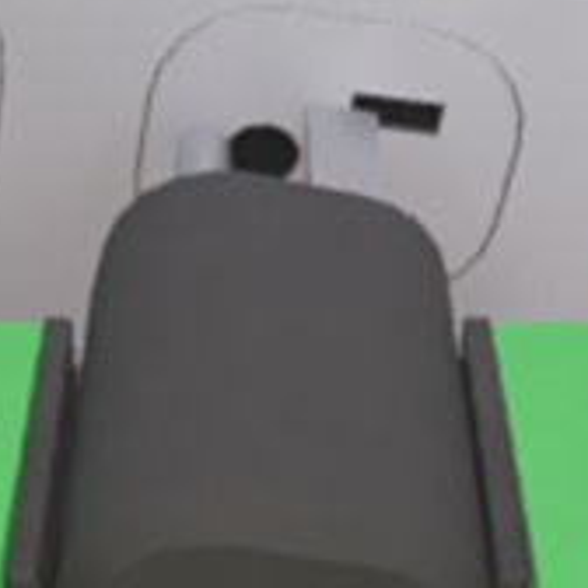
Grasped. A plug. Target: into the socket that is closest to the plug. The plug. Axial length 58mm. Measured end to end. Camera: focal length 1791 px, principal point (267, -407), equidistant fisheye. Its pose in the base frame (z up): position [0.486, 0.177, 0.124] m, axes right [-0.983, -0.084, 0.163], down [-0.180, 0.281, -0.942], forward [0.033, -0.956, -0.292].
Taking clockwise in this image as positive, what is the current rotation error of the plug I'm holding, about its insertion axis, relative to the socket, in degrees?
+4°

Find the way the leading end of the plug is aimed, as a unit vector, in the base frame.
[0.08, -1.00, -0.01]

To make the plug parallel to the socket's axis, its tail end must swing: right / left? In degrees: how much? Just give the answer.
1° left

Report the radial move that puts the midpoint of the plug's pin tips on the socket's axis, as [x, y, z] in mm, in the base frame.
[-5.4, -0.4, 0.0]

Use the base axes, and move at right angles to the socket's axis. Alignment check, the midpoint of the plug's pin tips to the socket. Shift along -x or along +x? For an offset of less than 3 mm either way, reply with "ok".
-x

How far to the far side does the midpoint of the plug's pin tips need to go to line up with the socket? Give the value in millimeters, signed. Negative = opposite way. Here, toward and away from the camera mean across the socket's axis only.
+1

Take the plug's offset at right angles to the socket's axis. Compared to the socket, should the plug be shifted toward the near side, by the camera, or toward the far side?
Toward the far side, 1 mm.

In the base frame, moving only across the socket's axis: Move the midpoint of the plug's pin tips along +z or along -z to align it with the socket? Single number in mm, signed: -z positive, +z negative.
0

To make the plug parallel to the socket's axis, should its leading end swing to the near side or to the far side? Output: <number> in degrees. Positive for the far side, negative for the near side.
0

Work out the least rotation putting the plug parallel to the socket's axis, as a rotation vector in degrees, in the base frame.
[-1, 0, -1]

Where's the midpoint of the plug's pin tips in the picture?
(267, 157)

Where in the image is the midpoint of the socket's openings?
(326, 163)

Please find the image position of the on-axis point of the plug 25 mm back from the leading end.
(267, 334)

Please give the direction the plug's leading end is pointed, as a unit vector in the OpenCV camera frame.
[0.00, -0.29, 0.96]

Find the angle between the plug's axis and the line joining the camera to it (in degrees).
35

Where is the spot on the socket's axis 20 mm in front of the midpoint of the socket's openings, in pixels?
(328, 302)

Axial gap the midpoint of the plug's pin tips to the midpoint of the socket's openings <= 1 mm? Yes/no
Yes

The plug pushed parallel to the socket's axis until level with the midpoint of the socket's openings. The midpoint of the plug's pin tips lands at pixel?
(267, 155)
